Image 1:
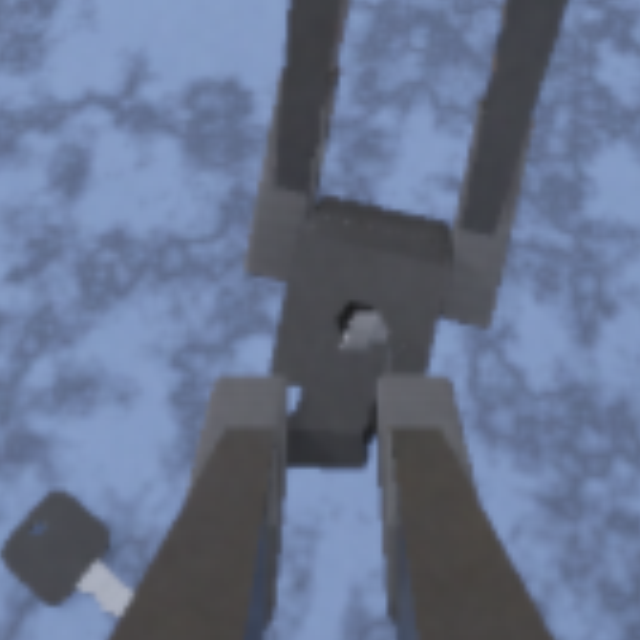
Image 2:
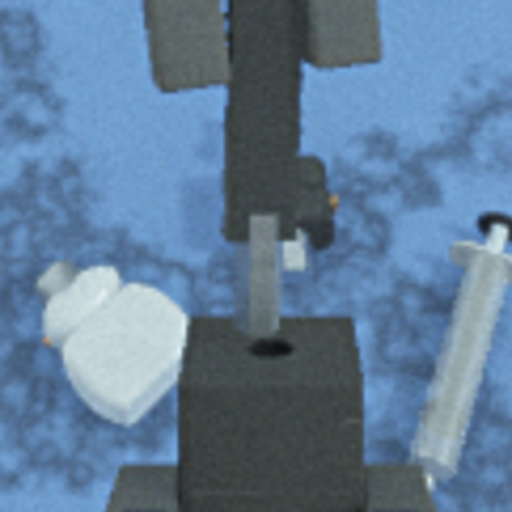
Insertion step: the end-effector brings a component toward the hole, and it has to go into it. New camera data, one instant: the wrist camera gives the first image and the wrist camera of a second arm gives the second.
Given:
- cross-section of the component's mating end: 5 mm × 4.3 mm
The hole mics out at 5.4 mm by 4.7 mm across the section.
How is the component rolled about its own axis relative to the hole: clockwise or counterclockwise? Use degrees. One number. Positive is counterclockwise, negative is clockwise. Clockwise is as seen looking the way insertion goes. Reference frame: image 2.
11

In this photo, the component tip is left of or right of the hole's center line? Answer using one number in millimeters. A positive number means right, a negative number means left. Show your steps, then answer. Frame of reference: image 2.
Tip at (257, 328), hole at (270, 348)
Gap along the axis ≈ 2.4 mm
Pushed straight in, it lands at (257, 348)
Its miss has a component of 13.6 px left
Scale that way ≈ 9.3 px/mm
Offset = 13.6 / 9.3 = 1.5 mm
Answer: -1.5
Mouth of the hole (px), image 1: (357, 323)
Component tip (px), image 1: (367, 331)
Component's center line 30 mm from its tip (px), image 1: (334, 423)
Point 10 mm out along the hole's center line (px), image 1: (349, 349)
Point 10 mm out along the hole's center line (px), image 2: (270, 259)
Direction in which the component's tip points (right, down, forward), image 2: [-0.03, 0.99, 0.16]
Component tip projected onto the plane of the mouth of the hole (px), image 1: (369, 325)
